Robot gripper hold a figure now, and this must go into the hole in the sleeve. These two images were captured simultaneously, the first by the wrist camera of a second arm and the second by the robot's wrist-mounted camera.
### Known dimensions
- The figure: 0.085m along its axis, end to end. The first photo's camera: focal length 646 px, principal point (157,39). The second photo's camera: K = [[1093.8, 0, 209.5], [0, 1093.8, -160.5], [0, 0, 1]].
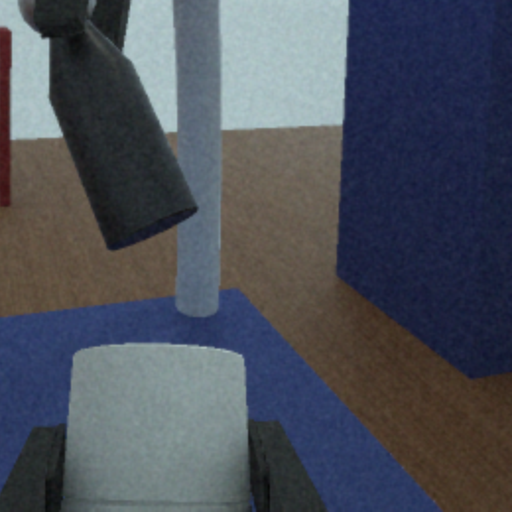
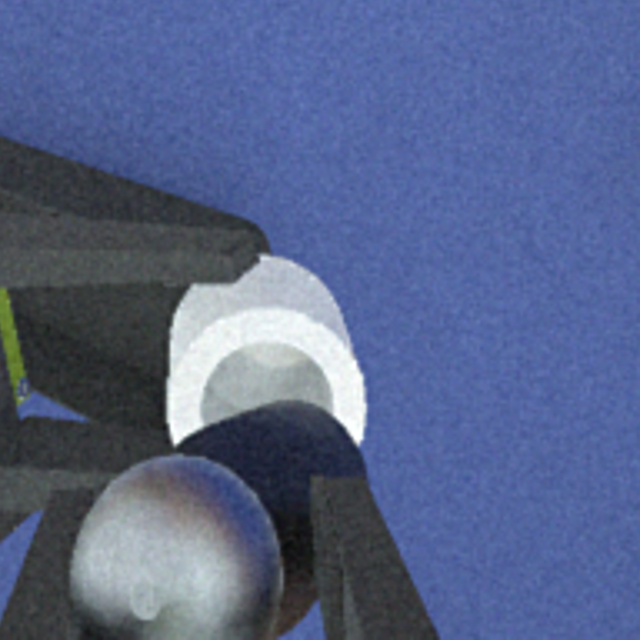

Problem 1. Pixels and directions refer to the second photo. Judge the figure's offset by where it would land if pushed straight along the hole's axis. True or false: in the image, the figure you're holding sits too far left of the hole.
False
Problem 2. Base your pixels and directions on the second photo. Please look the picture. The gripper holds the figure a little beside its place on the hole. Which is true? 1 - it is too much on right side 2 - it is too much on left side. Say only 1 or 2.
1
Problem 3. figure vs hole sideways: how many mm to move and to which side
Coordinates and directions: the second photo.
2.6 mm, left
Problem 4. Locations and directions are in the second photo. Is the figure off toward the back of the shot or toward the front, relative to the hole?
Toward the front
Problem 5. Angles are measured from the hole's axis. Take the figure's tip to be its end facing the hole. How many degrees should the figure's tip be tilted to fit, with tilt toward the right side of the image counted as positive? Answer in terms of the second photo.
-11.5°
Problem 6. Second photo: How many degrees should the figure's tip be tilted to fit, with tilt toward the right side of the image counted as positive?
-11.5°
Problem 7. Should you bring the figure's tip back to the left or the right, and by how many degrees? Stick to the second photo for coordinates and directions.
The left, 11.5°
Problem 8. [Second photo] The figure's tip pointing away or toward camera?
away
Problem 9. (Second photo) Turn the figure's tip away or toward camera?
toward
